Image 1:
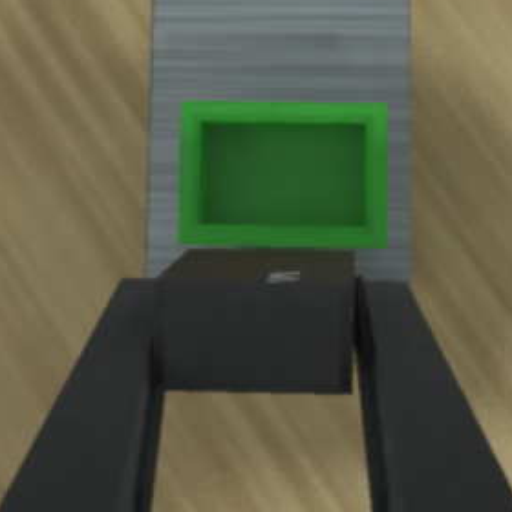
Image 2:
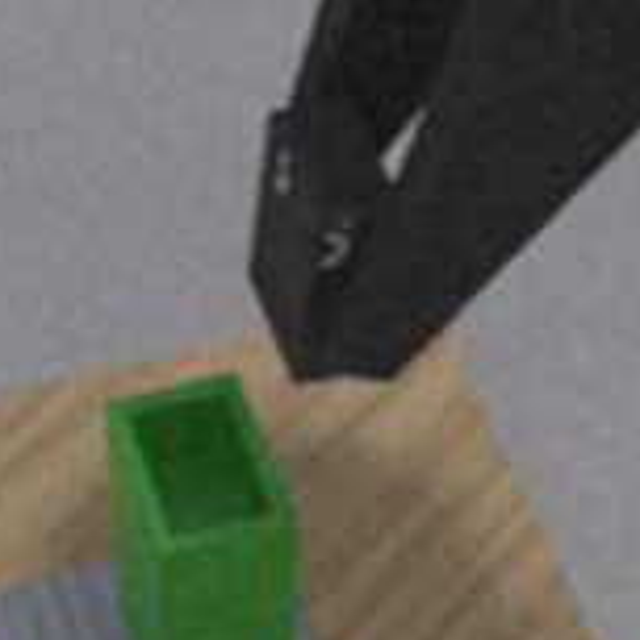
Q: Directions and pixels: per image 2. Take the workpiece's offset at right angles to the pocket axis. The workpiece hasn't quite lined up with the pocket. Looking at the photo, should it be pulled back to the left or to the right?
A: It should be pulled back to the left.

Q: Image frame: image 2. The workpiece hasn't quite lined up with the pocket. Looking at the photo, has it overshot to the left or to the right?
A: It has overshot to the right.

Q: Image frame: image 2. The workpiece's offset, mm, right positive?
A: 12.0 mm

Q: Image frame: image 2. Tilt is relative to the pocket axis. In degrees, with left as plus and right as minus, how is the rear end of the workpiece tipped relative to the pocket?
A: -5.5°

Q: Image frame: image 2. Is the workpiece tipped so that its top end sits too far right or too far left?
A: right

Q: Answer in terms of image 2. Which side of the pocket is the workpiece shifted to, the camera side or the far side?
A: The far side, 3.0 mm.
